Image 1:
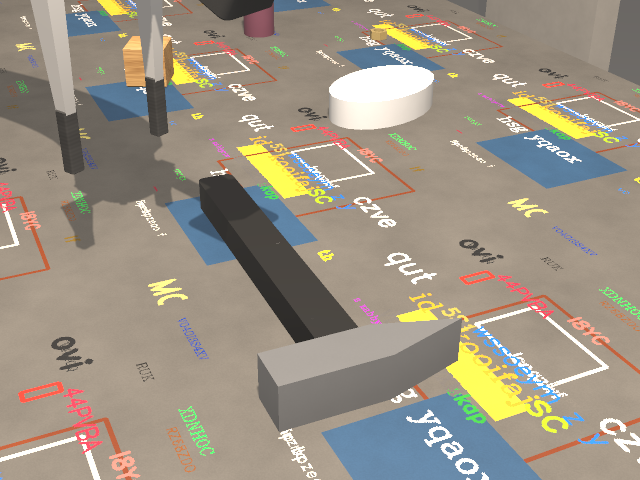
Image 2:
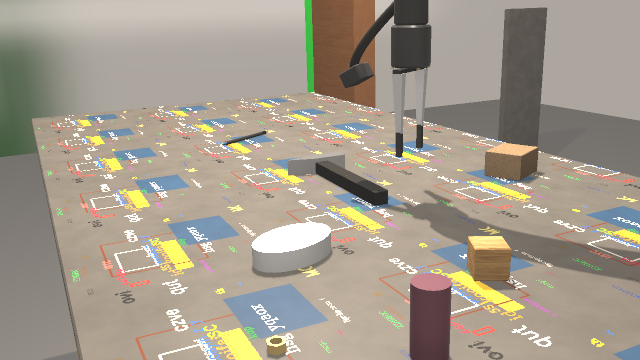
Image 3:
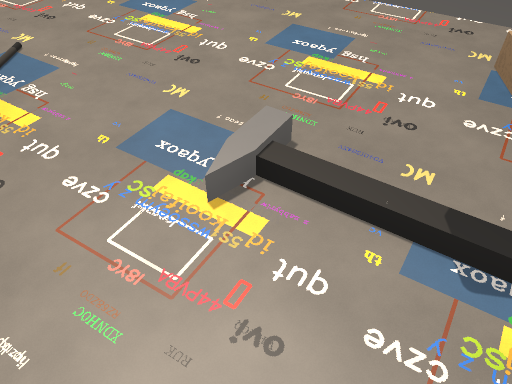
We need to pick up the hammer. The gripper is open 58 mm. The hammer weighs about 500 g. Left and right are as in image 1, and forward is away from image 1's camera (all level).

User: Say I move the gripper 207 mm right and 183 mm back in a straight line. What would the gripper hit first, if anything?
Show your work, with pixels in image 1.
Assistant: Path of the gripper's tip: [118, 151] to [535, 335]
Height above the table: 63 mm to 63 mm
Nothing is in the way.
Answer: Nothing
